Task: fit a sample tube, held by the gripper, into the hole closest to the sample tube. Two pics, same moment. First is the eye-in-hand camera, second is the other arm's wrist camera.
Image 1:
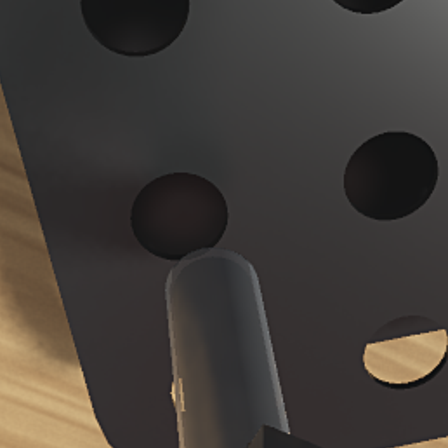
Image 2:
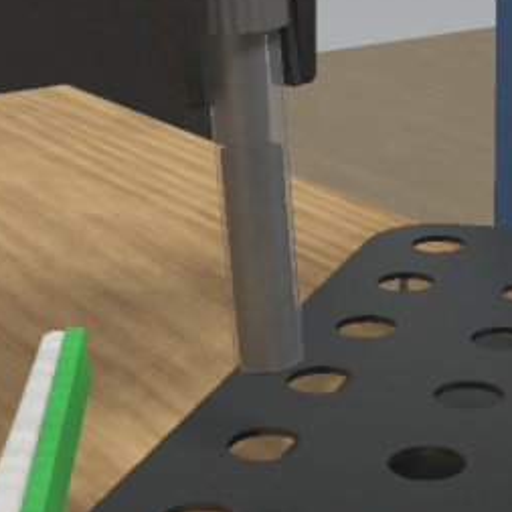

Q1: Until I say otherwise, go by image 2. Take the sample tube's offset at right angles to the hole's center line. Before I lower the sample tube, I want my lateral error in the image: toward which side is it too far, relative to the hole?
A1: The right.
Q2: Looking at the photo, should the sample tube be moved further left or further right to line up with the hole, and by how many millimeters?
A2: Further left, 1.8 mm
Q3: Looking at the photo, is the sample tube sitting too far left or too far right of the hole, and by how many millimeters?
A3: Too far right, 1.8 mm
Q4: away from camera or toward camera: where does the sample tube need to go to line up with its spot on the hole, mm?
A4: away from camera, 3.0 mm
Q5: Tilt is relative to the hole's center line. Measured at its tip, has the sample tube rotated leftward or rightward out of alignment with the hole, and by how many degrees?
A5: Rightward, 2°
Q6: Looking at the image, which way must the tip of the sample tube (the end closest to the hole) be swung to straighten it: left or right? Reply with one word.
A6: left
